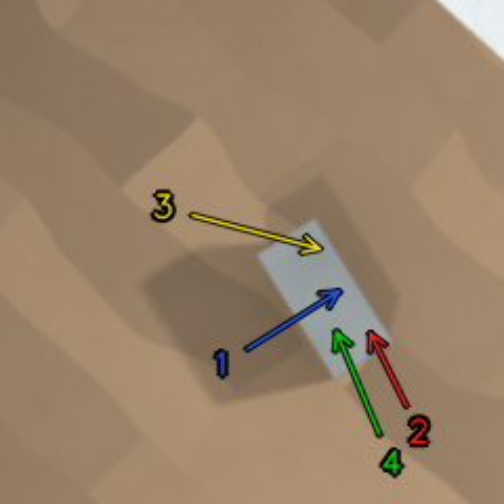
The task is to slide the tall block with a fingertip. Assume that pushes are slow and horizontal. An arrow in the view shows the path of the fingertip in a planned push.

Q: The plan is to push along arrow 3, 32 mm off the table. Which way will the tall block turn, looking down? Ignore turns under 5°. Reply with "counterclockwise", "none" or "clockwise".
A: clockwise
